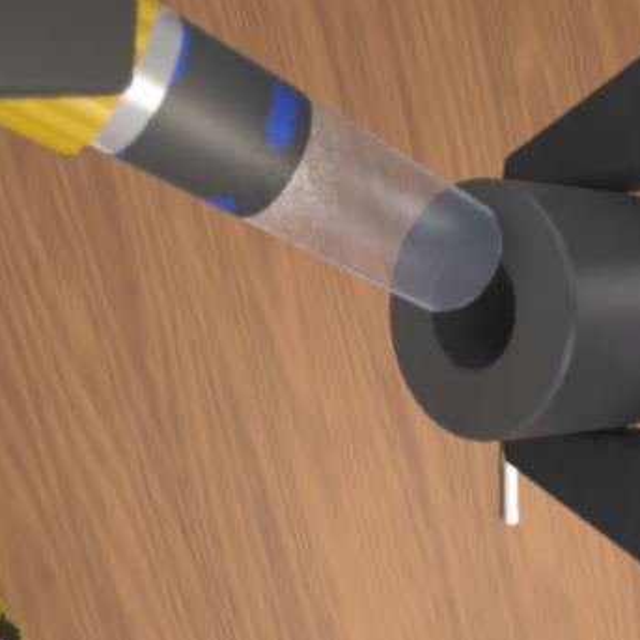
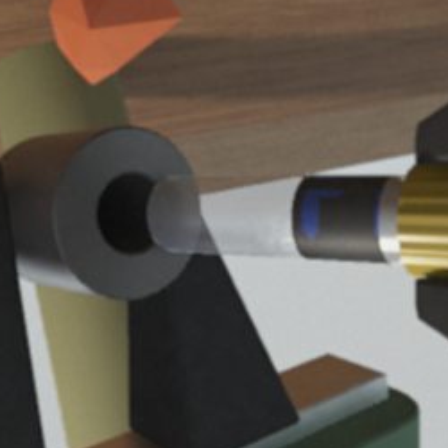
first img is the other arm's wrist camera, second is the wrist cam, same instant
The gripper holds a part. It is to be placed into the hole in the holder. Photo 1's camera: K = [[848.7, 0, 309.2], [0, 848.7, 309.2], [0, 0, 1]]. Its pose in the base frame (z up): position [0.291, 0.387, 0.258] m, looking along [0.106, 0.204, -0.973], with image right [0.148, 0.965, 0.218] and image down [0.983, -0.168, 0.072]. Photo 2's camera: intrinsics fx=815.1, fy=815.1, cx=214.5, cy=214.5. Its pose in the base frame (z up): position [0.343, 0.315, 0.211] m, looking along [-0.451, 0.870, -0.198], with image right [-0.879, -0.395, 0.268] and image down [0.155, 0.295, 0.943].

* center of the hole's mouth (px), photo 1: (468, 309)
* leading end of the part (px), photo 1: (459, 259)
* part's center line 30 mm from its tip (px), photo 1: (177, 104)
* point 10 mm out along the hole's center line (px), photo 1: (381, 309)
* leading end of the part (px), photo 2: (167, 213)
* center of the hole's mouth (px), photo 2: (133, 213)
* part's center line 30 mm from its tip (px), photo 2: (369, 218)
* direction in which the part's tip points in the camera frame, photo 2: [-0.85, -0.02, 0.53]
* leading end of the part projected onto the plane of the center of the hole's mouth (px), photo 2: (160, 213)
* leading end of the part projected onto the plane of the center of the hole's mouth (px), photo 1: (474, 260)

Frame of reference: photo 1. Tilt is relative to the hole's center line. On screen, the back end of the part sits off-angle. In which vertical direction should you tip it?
Down

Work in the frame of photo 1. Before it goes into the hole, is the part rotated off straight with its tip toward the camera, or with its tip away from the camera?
It's rotated with its tip away from the camera.

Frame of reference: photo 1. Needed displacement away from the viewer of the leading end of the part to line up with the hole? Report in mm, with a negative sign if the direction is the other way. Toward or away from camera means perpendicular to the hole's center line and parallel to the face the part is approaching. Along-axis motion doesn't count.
0.6
